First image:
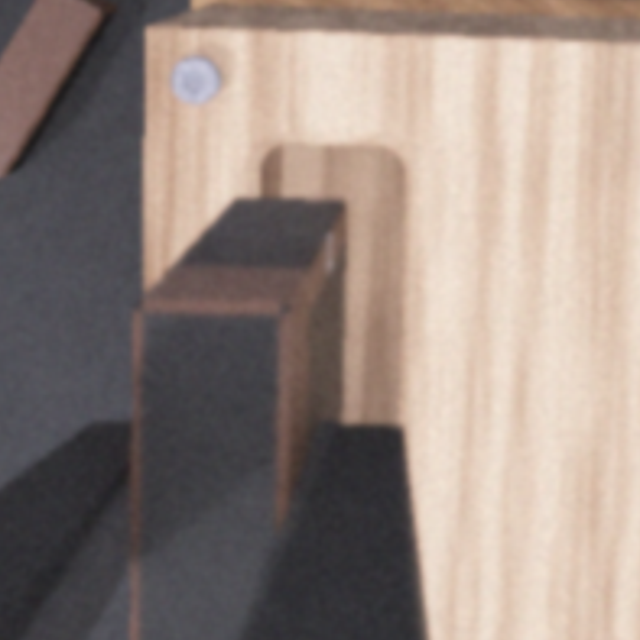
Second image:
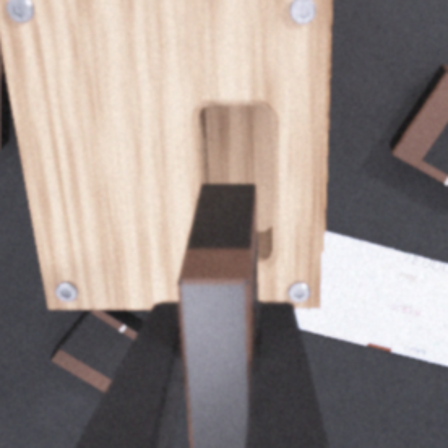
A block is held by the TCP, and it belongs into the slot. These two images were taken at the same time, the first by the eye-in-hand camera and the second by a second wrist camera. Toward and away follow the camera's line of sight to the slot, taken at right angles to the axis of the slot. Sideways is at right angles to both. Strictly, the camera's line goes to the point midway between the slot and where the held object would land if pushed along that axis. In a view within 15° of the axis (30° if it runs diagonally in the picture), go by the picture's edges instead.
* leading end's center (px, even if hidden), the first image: (287, 371)
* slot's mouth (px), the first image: (328, 318)
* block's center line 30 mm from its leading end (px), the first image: (227, 497)
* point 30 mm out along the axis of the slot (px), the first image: (288, 407)
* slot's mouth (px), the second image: (236, 190)
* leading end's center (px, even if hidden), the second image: (231, 260)
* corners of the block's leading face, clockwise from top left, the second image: (203, 184), (253, 185), (256, 327), (211, 327)
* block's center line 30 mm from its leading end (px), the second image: (220, 346)
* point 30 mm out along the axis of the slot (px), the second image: (228, 252)
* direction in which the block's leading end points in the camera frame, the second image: [-0.01, -0.51, 0.86]
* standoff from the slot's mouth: 28.0 mm
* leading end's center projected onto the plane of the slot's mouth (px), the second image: (238, 201)
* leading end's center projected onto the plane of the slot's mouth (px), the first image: (325, 293)

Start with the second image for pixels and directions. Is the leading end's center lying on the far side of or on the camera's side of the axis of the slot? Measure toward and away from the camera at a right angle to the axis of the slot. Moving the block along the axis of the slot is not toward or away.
far side

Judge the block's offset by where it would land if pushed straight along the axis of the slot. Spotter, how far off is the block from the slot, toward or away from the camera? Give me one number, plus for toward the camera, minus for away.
-2.6 mm

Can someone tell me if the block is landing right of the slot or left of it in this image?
It's landing right of it.

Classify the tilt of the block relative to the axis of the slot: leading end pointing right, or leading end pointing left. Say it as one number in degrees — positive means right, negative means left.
0
